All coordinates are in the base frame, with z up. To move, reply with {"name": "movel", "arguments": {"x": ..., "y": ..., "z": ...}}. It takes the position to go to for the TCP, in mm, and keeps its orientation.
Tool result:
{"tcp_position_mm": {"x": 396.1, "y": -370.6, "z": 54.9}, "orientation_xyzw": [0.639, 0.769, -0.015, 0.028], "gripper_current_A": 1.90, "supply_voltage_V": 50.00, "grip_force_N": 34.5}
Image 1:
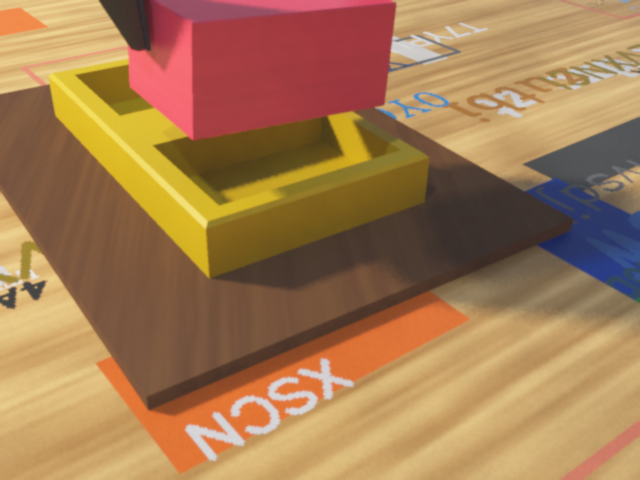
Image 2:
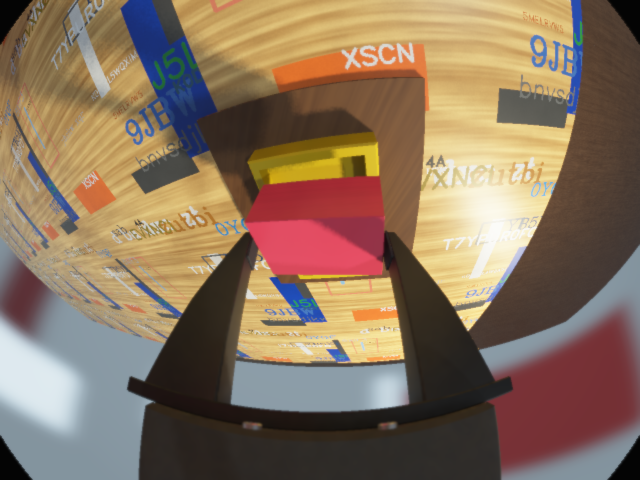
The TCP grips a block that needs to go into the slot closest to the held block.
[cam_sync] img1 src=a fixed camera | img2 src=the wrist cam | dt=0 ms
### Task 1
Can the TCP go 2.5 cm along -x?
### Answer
{"name": "movel", "arguments": {"x": 371.1, "y": -370.6, "z": 54.9}}
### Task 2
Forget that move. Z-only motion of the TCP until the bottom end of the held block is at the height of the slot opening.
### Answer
{"name": "movel", "arguments": {"x": 396.1, "y": -370.6, "z": 38.8}}
